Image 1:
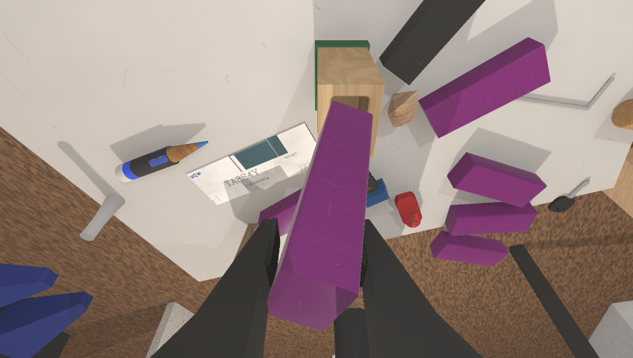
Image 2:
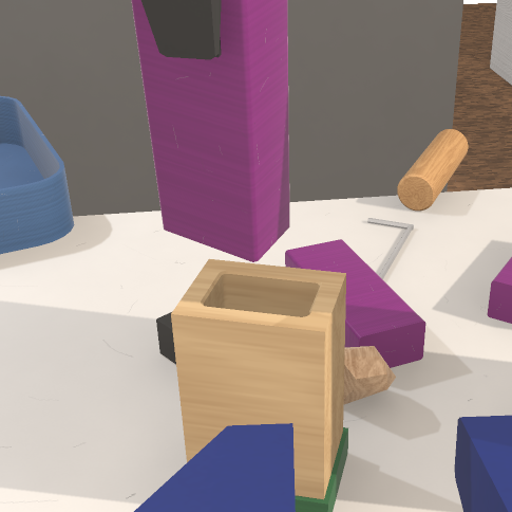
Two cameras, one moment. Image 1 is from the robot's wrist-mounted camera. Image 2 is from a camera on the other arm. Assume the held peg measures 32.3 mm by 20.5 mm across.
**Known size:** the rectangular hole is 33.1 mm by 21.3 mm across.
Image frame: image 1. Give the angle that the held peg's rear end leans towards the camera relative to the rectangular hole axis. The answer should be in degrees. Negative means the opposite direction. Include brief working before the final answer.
Tip at [341, 134]
50 mm back along its center line: [325, 211]
If it were straight, that would be at [351, 208]
The difference has a component of 1.5 px farther from the camera
At about 1.89 px/mm, that's 1.5 / 1.89 = 0.8 mm
Its rear end leans asin(0.8 / 50) = 1° that way, so its tip points closer to the camera
=> -1
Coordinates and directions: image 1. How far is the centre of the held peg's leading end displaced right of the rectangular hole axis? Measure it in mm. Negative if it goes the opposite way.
-4.2
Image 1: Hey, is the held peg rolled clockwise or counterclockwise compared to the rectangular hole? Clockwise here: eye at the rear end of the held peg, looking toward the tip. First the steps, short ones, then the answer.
Across its tip, its midline runs from [322, 127] to [361, 141]
Matched to the rectangular hole, that would run from [321, 132] to [362, 136]
So it's rolled about 16° clockwise
=> clockwise
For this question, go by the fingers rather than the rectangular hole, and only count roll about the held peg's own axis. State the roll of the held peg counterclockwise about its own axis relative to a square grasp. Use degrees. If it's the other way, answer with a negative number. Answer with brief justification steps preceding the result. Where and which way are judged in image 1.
Across its tip, its midline runs from [322, 127] to [361, 141]
Square in the fingers, that would run from [321, 132] to [362, 136]
So it's rolled about 16° clockwise
=> -16
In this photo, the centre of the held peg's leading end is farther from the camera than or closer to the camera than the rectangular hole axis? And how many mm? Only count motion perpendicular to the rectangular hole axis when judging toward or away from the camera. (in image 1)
closer, 9.3 mm
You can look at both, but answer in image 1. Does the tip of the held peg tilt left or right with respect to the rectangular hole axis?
right
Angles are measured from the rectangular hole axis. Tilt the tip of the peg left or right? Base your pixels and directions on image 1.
Left
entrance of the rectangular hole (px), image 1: [348, 124]
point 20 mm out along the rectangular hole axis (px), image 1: [351, 143]
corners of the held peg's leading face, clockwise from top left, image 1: [332, 99], [374, 114], [349, 164], [313, 151]
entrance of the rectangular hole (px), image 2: [262, 292]
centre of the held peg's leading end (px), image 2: [227, 226]
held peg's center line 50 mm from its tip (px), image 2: [215, 69]
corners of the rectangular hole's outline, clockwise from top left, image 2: [222, 271], [320, 281], [306, 316], [201, 304]
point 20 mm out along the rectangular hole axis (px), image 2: [260, 235]
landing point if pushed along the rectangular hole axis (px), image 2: [231, 299]
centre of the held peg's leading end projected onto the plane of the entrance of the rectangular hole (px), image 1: [338, 111]
